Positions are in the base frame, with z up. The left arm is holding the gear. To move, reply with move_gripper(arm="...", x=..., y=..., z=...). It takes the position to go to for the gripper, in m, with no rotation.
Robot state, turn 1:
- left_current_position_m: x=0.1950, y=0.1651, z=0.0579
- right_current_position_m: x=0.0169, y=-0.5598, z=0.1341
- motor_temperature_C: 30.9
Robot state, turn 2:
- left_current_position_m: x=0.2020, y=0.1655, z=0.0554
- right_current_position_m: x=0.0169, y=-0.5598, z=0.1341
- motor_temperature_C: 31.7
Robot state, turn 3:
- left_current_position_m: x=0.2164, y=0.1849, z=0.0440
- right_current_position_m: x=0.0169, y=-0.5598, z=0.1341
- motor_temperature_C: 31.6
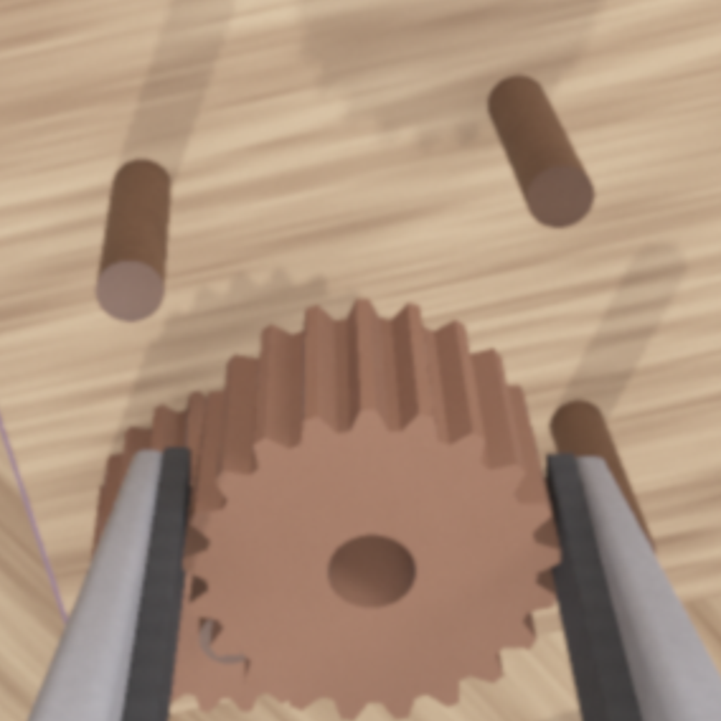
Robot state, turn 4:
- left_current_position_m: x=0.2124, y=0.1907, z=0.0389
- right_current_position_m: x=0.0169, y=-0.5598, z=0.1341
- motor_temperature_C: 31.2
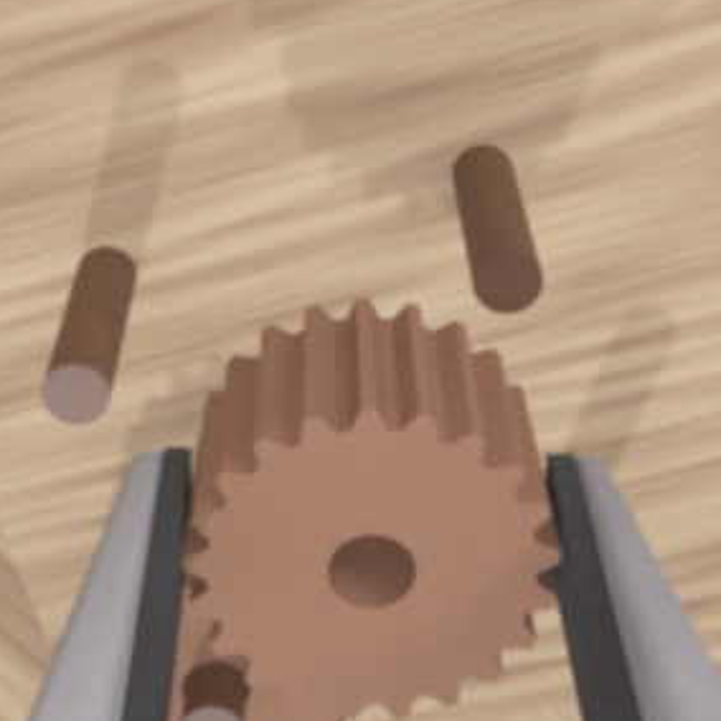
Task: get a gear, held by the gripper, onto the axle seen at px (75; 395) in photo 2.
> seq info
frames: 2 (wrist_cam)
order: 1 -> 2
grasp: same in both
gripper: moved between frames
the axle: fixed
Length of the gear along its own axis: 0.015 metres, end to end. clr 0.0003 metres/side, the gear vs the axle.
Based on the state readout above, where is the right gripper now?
x=0.0169, y=-0.5598, z=0.1341

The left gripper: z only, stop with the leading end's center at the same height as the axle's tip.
move_gripper(arm="left", x=0.2124, y=0.1907, z=0.0352)

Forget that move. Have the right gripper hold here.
move_gripper(arm="right", x=0.0169, y=-0.5598, z=0.1341)
